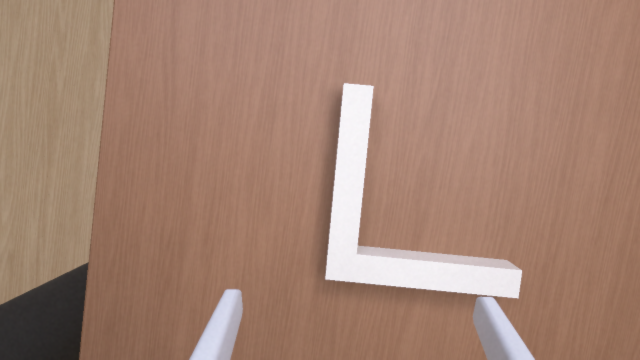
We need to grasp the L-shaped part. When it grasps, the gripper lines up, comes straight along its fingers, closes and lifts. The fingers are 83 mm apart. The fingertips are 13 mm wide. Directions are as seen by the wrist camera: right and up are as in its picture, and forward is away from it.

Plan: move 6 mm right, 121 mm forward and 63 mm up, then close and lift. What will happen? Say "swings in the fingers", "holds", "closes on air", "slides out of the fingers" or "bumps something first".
holds
